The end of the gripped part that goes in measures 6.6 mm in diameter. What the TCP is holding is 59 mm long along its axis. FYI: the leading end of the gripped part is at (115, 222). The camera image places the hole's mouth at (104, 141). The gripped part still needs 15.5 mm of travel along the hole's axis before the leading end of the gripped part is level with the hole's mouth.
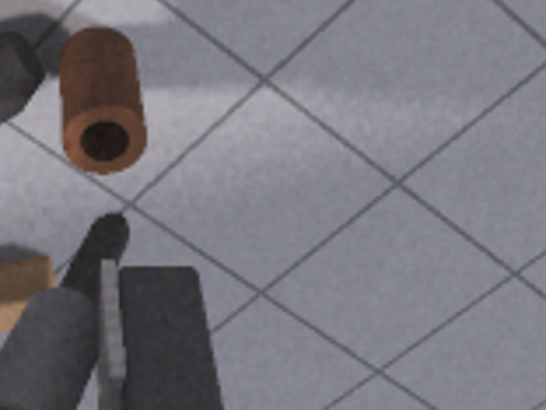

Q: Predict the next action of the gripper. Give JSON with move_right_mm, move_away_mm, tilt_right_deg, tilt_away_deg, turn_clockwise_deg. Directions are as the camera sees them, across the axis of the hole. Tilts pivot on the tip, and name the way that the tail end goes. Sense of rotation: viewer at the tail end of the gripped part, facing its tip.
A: {"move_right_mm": -0.6, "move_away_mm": -5.7, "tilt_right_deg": 15, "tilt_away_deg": 14, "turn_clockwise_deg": 0}
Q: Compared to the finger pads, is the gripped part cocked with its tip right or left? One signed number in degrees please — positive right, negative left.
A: 16
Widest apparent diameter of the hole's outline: 49 px
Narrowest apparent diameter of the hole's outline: 40 px
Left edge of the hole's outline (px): (80, 143)
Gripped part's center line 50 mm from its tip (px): (27, 400)
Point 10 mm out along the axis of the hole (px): (107, 175)
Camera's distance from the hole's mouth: 18.5 cm
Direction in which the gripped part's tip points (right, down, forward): [0.28, -0.35, 0.89]
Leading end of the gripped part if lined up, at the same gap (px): (109, 195)
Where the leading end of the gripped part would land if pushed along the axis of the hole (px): (110, 167)
